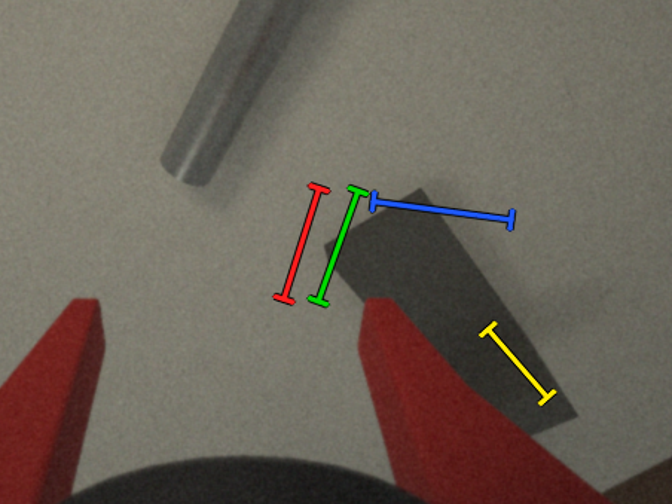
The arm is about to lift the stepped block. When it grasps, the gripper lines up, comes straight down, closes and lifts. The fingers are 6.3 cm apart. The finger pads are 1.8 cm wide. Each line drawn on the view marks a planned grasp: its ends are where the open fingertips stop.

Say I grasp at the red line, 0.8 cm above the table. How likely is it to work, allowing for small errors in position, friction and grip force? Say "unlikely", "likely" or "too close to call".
unlikely
